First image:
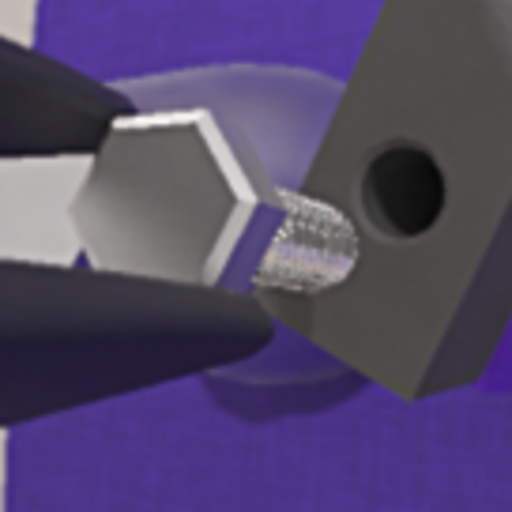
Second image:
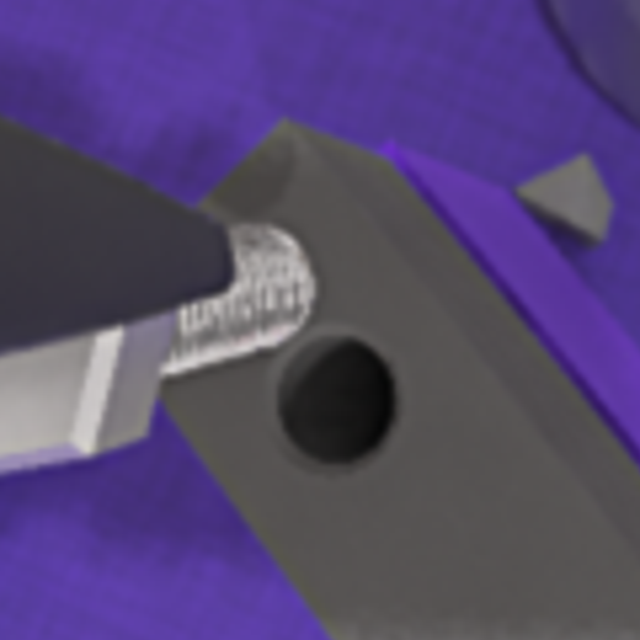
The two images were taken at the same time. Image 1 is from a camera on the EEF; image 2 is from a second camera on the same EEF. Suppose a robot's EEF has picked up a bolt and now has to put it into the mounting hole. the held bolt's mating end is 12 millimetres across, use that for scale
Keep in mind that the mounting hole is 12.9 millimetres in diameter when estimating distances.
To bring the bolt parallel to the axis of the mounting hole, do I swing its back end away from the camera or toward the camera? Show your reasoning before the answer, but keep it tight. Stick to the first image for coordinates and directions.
If it were straight, the bolt would be seen about 27° from end-on
It's seen about 21° from end-on
Its back end leans 27 - 21 = 6° toward the camera, so its leading end points away from the camera
=> Away

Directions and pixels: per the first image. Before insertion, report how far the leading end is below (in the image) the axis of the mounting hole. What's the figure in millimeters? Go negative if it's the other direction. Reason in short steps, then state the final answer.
Leading end at (317, 248), mounting hole at (399, 192)
Gap along the axis ≈ 8.6 mm
Pushed straight in, it lands at (345, 248)
Its miss has a component of 57.8 px down in the image
Scale that way ≈ 7.12 px/mm
Offset = 57.8 / 7.12 = 8.1 mm
=> 8.1

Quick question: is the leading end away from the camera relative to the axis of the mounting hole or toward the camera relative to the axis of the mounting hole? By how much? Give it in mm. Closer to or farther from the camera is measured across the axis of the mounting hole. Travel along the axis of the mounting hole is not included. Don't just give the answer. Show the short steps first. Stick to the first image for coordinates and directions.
The first image: leading end at (317, 248), mounting hole at (399, 192)
The second image: leading end at (257, 285), mounting hole at (331, 399)
Let g be the gap along the axis, d the offset away from the first image's camera, and s the offset downward in the first image
s ≈ 8.1 mm
In the first image it looks 10.4 mm out along the axis: 0.4 g + 0.91 d - 0.06 s = 10.4
In the second image it looks 7.4 mm out along the axis: 0.4 g - 0.36 d + 0.84 s = 7.4
Solving: g = 8.8 mm, d = 8.1 mm
=> Away, 8.1 mm

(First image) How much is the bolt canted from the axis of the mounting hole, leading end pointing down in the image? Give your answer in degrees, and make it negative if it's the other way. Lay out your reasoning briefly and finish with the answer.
Leading end at (317, 248)
30 mm back along its center line: (226, 224)
If it were straight, that would be at (195, 250)
The difference has a component of 26.9 px up in the image
At about 8.83 px/mm, that's 26.9 / 8.83 = 3.0 mm
Its back end leans asin(3.0 / 30) = 6° that way, so its leading end points down in the image
=> 6

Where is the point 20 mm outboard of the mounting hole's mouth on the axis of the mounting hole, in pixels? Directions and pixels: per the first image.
(334, 186)

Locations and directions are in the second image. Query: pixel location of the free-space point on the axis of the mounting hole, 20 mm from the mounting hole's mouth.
(240, 396)

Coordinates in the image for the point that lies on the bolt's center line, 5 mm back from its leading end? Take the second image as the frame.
(236, 289)

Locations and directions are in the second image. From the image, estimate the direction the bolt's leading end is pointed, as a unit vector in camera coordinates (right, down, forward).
[0.45, -0.13, 0.89]

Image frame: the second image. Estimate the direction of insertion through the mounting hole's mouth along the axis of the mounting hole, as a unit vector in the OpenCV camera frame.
[0.49, 0.03, 0.87]

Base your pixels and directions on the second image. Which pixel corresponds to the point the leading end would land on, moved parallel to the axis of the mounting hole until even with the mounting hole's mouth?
(295, 291)
